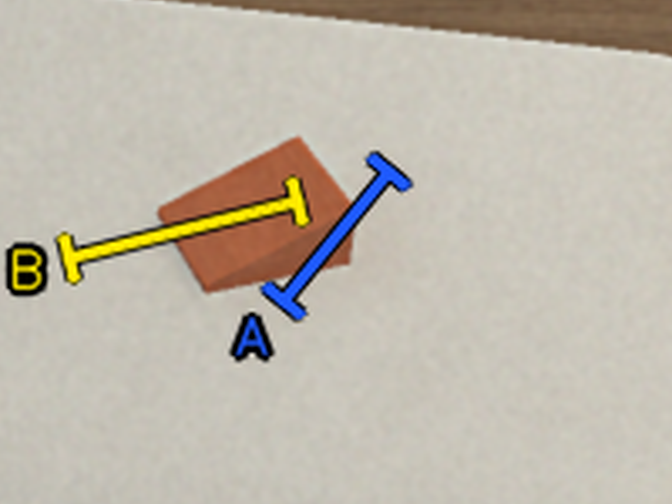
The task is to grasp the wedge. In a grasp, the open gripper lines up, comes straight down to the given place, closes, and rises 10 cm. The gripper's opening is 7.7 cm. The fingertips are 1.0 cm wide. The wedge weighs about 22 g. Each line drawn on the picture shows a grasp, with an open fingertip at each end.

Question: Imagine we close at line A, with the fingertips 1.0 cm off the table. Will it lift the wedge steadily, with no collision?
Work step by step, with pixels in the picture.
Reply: Open fingertips: (283, 301) and (388, 172)
Way in: clear.
The fingers overlap it by 1.1 cm from their tips.
They meet a corner or a slope.
That's too steep for friction to hold.
Answer: No
